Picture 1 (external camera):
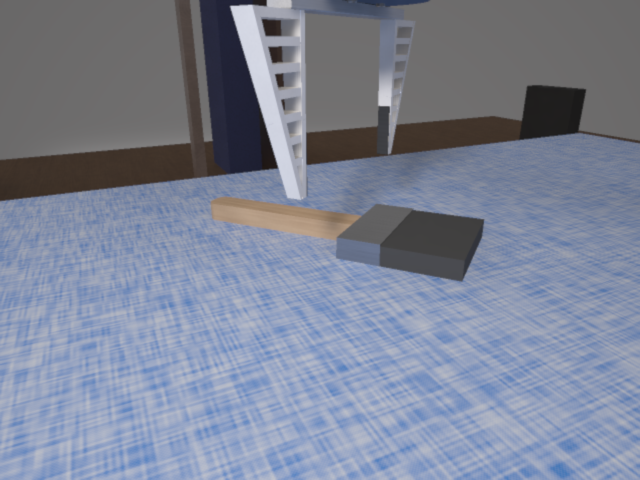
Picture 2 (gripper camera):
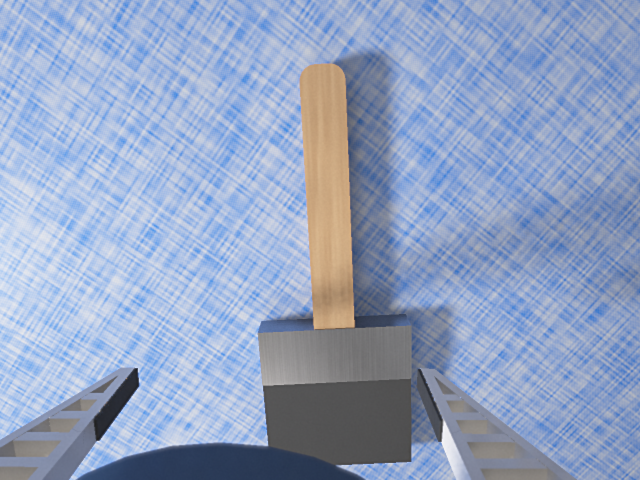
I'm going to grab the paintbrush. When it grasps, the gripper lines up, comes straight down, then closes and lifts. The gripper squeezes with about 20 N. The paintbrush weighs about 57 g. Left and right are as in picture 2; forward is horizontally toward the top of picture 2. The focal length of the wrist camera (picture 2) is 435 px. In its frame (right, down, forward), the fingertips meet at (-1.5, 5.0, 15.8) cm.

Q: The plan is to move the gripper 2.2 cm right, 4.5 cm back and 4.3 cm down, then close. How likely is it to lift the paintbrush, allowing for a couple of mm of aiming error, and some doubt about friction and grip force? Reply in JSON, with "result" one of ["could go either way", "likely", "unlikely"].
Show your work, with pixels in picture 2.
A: Open fingertips: (228, 412) and (437, 413)
Their height above the table: 0.5 cm
Way in: clear.
The fingers overlap it by 0.7 cm from their tips.
Width at the pads: 6.7 cm
Once gripped, the pads press on it head-on.
Weight: about 57 g
Center of mass: (334, 333), 4.2 cm horizontally from the middle of where it's gripped
The pads can hold that.
Answer: {"result": "likely"}
